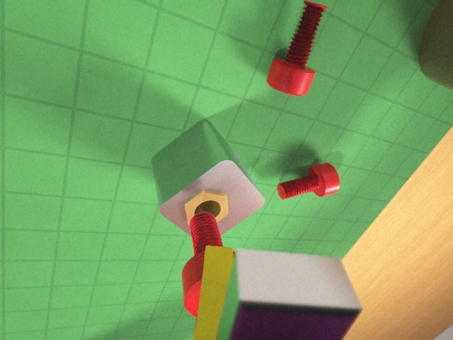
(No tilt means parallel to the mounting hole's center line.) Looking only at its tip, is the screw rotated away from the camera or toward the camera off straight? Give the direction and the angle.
Away from the camera, 7.9°
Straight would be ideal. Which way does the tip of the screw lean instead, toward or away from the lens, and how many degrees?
Away from the lens, 7.9°
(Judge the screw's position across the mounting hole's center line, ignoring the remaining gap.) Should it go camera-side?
No.
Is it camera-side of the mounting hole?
Yes.
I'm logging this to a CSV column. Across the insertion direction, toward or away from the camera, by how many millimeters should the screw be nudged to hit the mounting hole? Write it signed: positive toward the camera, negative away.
-6.5
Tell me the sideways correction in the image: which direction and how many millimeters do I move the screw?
Right, 3.9 mm
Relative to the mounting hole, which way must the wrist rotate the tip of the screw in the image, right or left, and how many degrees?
Left, 4.1 degrees
